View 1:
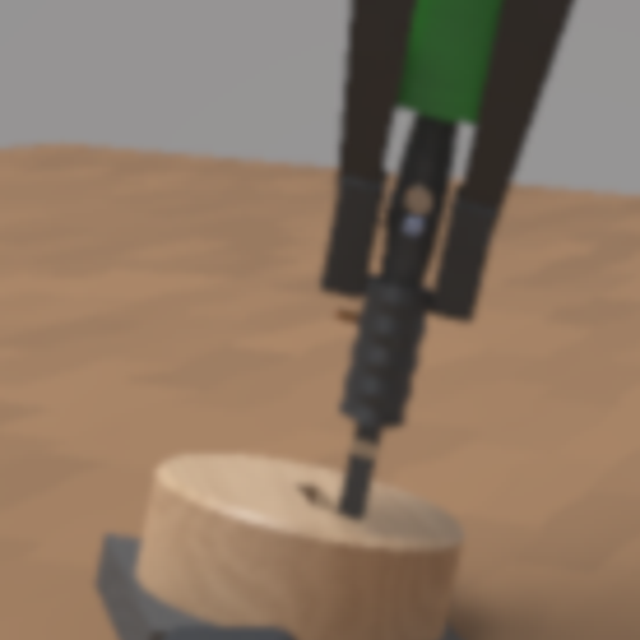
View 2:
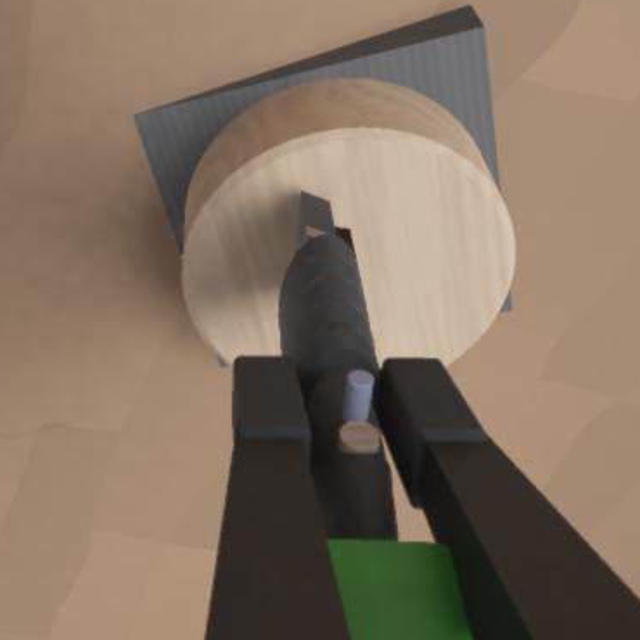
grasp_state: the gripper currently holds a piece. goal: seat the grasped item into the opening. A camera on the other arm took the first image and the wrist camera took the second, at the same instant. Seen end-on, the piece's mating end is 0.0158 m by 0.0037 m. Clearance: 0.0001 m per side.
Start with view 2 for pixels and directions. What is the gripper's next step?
Twist the piece 16° anticlockwise, as seen from its back end. Shift the piece 3.6 mm to the right and 6.0 mm away from the viewer. Then slide it straight in.
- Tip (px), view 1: (351, 508)
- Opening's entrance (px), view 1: (317, 497)
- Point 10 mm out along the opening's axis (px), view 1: (332, 427)
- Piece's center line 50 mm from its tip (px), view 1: (431, 143)
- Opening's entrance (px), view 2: (343, 272)
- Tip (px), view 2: (310, 241)
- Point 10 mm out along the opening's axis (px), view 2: (352, 319)
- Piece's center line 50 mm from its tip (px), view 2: (357, 577)
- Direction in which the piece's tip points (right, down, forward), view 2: [0.02, -0.60, 0.80]
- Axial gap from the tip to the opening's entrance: 0.5 mm
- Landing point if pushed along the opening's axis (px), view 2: (309, 239)
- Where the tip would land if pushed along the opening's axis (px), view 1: (350, 512)
